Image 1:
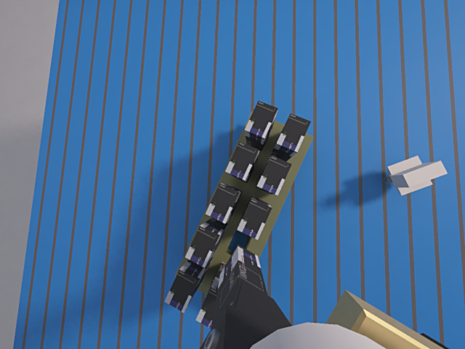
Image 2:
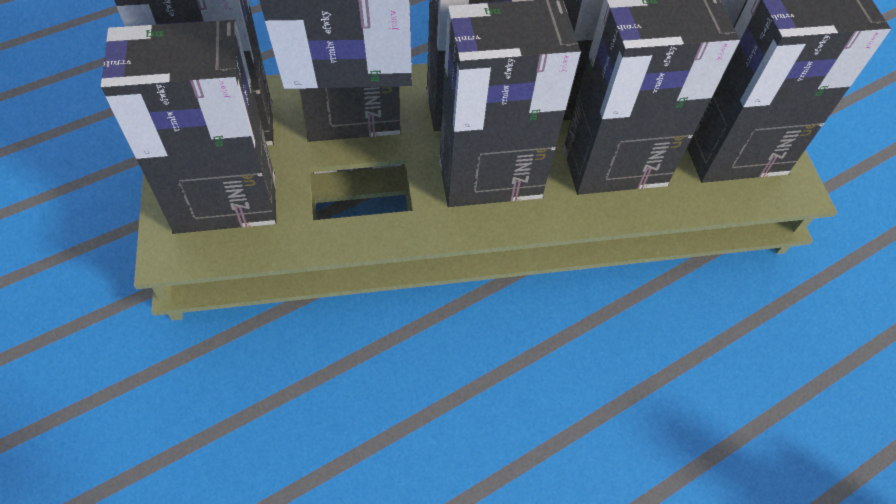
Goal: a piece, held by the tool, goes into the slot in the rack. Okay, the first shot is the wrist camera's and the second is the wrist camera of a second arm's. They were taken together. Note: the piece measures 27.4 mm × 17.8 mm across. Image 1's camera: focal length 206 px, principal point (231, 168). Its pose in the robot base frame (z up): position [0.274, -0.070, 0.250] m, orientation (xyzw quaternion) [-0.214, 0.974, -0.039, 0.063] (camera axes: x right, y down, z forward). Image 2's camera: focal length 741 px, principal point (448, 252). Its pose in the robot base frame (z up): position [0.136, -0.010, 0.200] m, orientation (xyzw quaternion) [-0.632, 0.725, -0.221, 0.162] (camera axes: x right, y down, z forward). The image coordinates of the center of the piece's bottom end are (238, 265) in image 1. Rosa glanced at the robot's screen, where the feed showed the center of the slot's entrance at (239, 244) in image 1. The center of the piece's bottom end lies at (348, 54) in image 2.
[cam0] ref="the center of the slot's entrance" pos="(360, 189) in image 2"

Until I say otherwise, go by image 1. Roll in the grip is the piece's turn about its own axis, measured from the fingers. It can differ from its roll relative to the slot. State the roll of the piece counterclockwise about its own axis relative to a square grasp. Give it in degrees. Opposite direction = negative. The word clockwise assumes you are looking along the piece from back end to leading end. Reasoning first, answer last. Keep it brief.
Across its leading end, its midline runs from (228, 259) to (248, 271)
Square in the fingers, that would run from (228, 259) to (248, 271)
So it's rolled about 0°
Answer: 0
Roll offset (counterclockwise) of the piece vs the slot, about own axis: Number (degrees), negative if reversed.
-6
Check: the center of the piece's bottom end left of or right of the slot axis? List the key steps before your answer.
Leading end at (238, 265), slot at (239, 244)
Gap along the axis ≈ 54.7 mm
Pushed straight in, it lands at (242, 246)
Its miss has a component of 3.3 px right
Scale that way ≈ 0.96 px/mm
Offset = 3.3 / 0.96 = 3.4 mm
Answer: Right
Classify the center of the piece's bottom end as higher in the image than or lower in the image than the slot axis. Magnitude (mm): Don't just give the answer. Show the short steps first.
Leading end at (238, 265), slot at (239, 244)
Gap along the axis ≈ 54.7 mm
Pushed straight in, it lands at (242, 246)
Its miss has a component of 1.4 px down in the image
Scale that way ≈ 0.99 px/mm
Offset = 1.4 / 0.99 = 1.4 mm
Answer: Lower, 1.4 mm
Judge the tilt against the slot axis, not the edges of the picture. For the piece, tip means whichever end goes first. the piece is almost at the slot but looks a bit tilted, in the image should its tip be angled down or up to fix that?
its tip should be angled down.
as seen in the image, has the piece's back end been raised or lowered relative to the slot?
it's been lowered.
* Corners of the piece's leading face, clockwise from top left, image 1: (237, 244), (257, 255), (239, 286), (220, 274)
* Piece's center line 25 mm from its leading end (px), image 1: (239, 282)
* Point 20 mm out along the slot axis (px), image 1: (237, 250)
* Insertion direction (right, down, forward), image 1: [0.11, 0.10, 0.99]
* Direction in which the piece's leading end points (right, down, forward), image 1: [0.02, 0.02, 1.00]
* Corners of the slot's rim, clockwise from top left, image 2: (309, 168), (405, 159), (412, 210), (312, 220)
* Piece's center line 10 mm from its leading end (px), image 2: (344, 22)
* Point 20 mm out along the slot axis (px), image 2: (356, 143)
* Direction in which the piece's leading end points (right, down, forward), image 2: [-0.02, 0.43, 0.90]
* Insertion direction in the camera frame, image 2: [-0.05, 0.52, 0.85]
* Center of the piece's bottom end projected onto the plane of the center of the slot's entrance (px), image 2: (362, 199)
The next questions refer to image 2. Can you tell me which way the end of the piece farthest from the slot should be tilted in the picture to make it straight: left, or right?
Right
